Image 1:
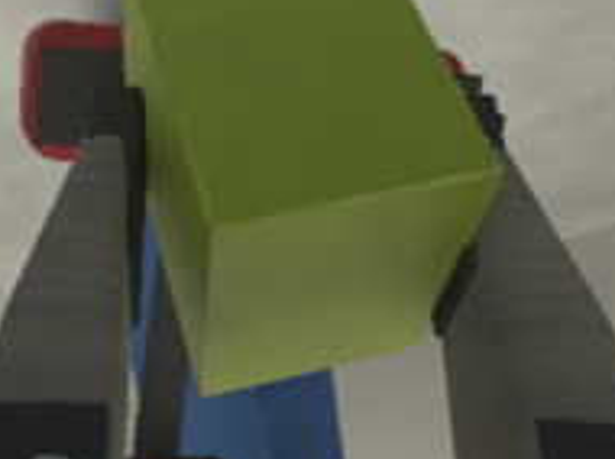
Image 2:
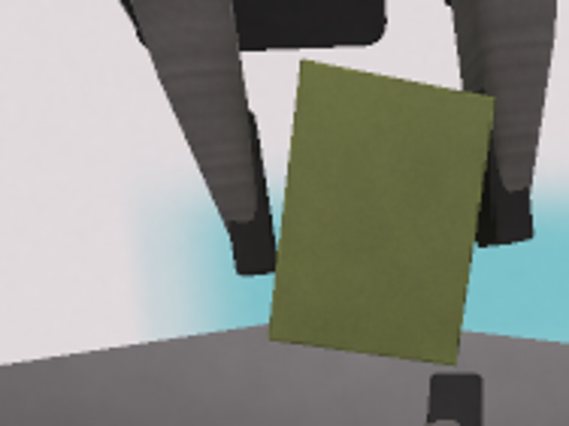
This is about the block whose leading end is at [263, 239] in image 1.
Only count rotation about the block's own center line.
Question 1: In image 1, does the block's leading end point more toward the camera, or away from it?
Away
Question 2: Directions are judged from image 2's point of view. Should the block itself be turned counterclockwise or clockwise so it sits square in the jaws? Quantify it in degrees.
Counterclockwise, 16 deg
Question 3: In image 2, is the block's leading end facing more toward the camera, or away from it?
Toward
